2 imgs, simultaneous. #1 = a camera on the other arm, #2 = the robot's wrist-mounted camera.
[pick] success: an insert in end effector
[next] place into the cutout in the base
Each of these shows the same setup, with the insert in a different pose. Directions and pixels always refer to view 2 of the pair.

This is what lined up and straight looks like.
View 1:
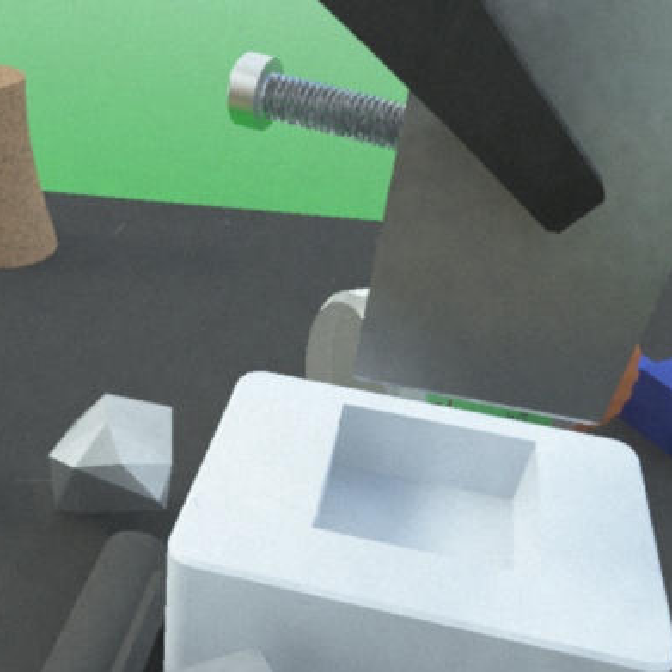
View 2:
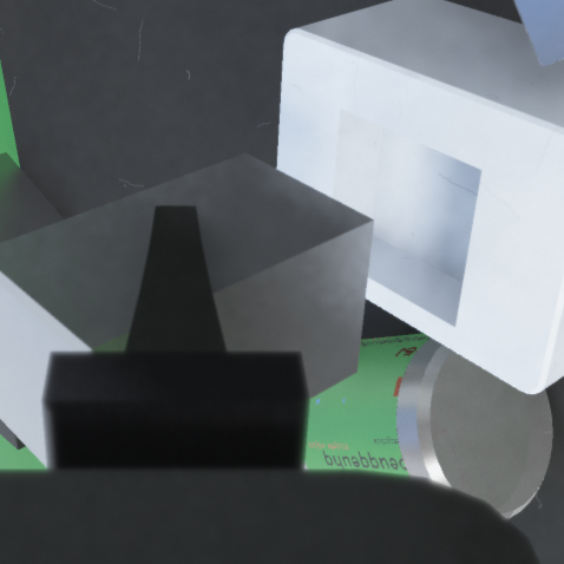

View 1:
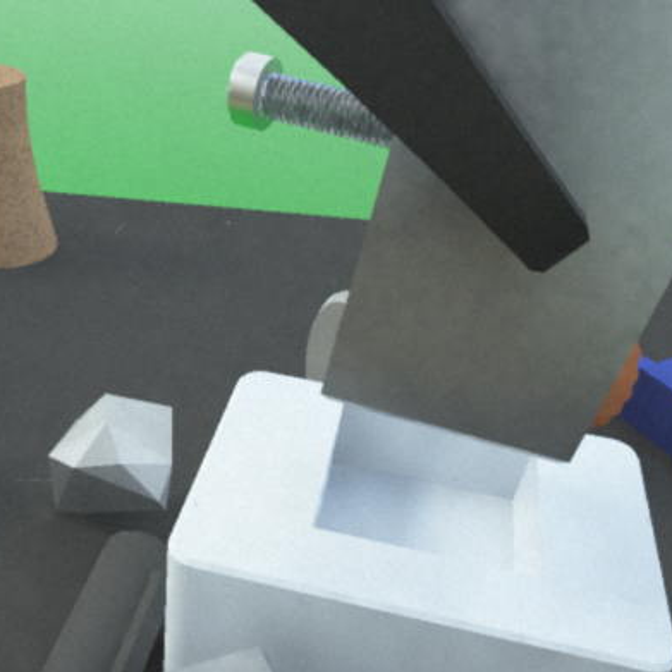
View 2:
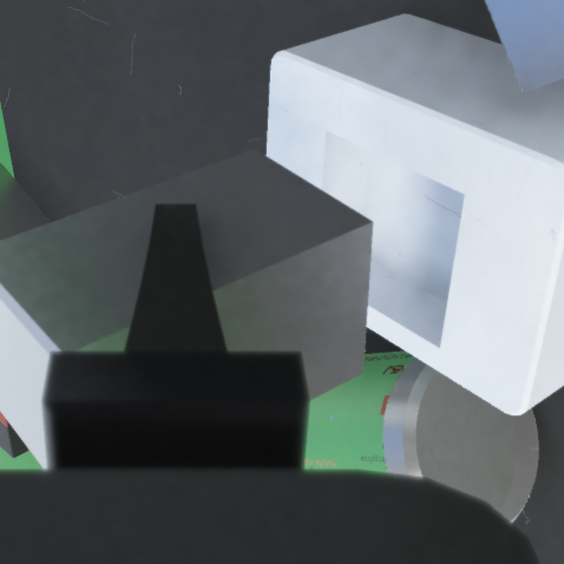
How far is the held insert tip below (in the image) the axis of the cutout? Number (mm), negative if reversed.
-2.5
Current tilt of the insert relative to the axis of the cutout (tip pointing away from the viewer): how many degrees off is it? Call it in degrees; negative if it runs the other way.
-6
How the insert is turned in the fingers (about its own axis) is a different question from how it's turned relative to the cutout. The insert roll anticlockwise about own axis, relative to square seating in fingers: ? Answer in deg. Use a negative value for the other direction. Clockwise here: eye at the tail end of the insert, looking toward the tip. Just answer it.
0
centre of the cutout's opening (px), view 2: [382, 237]
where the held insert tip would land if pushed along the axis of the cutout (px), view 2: [398, 216]
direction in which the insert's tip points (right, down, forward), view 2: [0.84, -0.32, 0.45]
